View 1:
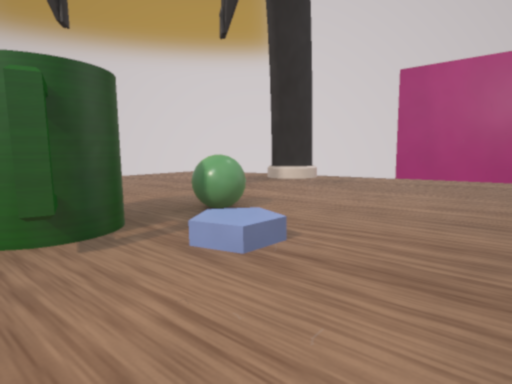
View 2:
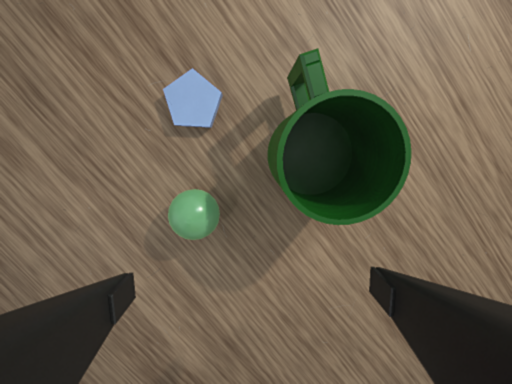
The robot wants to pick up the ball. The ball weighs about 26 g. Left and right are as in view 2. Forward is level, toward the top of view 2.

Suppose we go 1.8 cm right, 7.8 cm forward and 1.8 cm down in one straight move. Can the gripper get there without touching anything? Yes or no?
Yes
